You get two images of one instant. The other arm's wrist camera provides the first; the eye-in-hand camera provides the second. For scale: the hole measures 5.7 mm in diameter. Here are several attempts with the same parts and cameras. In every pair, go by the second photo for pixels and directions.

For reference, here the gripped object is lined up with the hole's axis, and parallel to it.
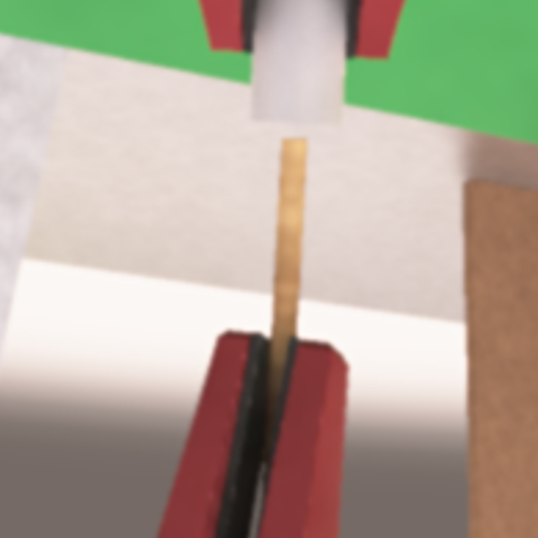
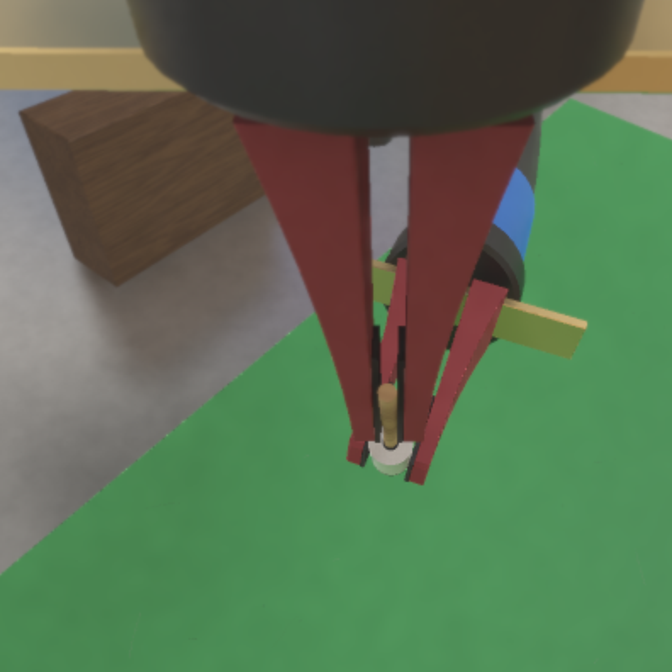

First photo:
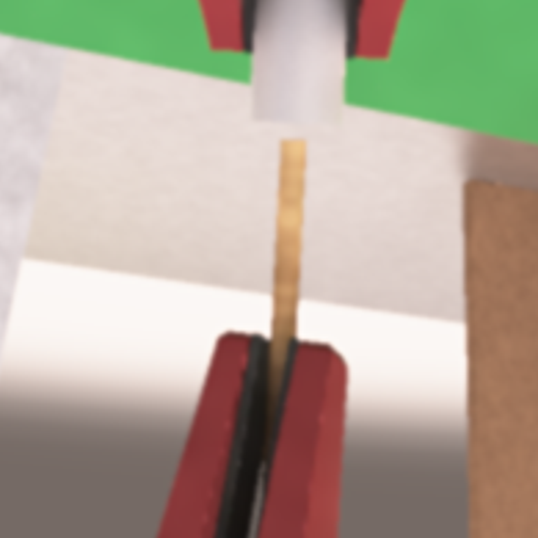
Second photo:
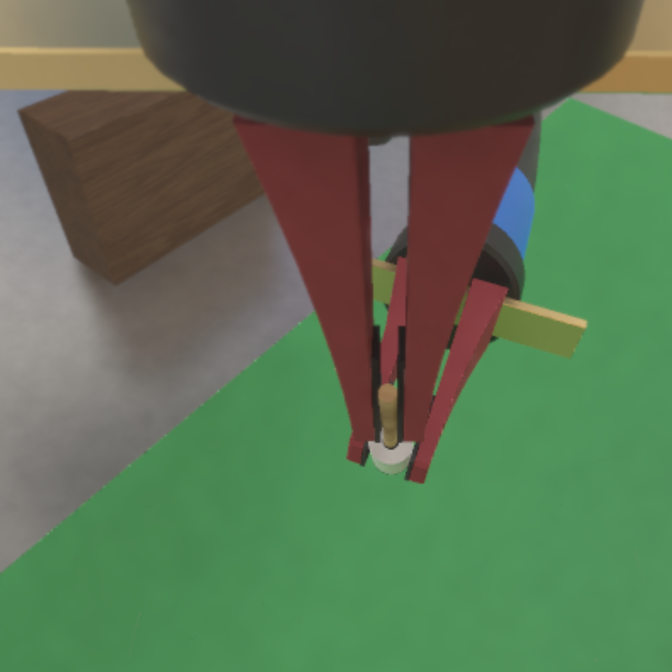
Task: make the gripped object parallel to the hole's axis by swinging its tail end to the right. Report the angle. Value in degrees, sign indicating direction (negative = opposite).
0

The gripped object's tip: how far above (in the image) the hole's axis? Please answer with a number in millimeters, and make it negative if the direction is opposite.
-0.3
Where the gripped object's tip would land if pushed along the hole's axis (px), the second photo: [390, 442]
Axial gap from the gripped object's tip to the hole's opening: 2.9 mm

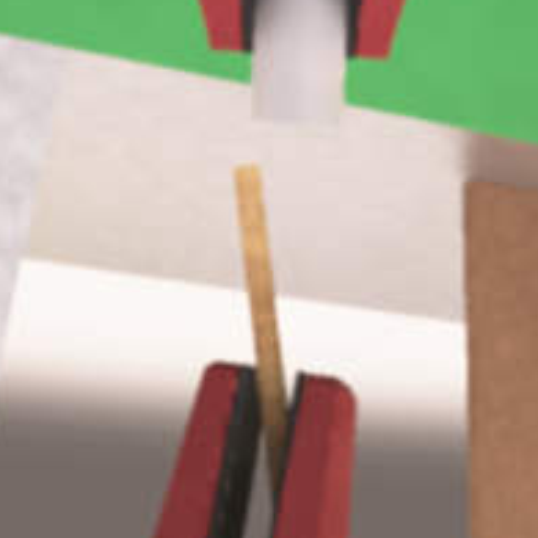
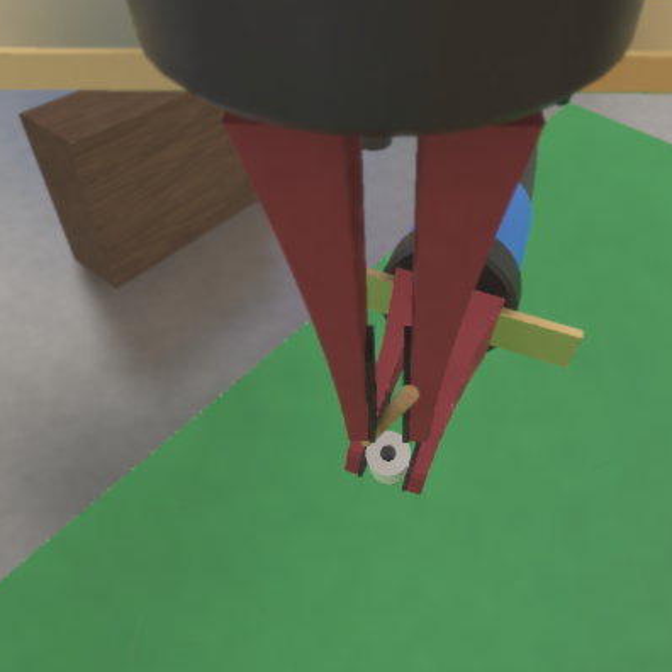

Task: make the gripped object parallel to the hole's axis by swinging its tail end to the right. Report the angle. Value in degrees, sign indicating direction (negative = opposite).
-11

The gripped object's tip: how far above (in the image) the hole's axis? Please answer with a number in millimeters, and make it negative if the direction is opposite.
+3.4
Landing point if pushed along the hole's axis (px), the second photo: [367, 443]
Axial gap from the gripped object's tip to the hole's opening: 7.4 mm

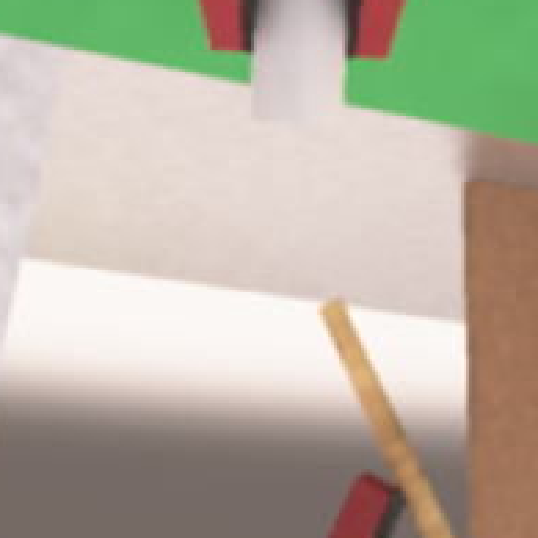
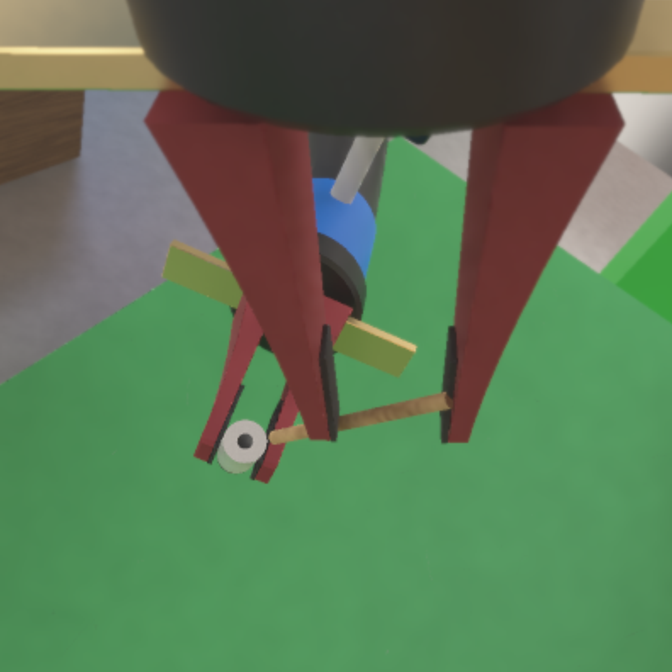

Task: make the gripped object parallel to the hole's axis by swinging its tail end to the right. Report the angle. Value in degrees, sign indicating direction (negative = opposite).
-31

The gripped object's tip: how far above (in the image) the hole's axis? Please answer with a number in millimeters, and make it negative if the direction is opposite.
-3.4
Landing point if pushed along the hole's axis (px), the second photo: [262, 451]
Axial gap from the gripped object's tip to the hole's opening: 28.9 mm
